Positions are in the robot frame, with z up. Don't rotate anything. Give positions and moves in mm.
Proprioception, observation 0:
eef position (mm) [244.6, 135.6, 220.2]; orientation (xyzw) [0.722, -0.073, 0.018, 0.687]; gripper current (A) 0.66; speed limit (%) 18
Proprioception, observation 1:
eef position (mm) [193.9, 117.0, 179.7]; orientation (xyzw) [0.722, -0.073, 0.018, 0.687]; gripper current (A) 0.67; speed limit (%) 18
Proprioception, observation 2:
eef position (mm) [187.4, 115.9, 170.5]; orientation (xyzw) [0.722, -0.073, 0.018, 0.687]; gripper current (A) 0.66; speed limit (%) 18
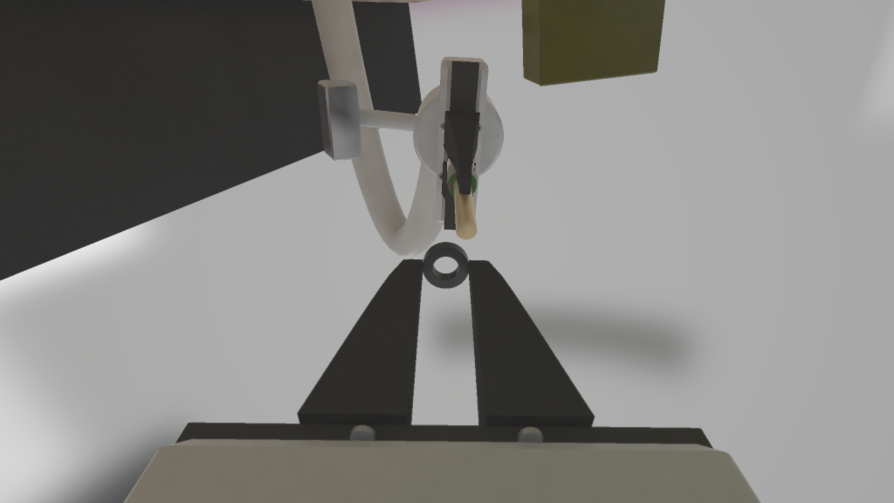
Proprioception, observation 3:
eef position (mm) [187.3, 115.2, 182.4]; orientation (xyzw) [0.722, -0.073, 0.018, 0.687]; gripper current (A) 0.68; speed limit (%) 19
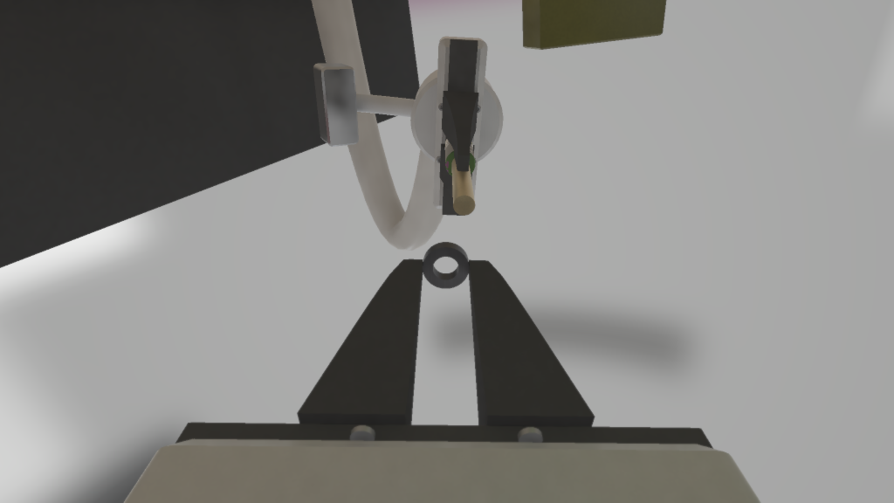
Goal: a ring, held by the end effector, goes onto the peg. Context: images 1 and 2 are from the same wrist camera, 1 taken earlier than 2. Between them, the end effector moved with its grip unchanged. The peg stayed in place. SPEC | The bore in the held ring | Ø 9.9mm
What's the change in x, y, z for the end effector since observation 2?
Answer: [-0.1, -0.7, 11.9]
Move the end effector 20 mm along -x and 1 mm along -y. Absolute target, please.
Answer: [167.3, 114.2, 182.4]
